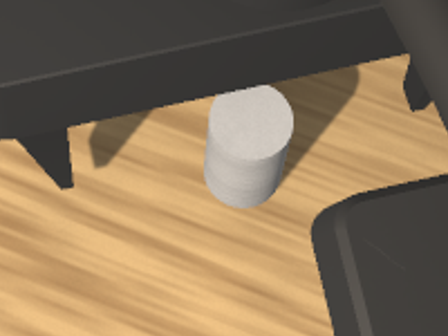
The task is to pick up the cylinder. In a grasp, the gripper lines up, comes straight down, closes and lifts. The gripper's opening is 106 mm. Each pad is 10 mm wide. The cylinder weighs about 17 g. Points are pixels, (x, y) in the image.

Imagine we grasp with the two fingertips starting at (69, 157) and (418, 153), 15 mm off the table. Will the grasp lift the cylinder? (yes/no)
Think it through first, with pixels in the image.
Way in: clear.
The fingers overlap it by 26 mm from their tips.
Width at the pads: 23 mm
Once gripped, the pads press on it head-on.
Weight: about 17 g
Center of mass: (246, 146), 1 mm horizontally from the middle of where it's gripped
The pads can hold that.
Answer: yes
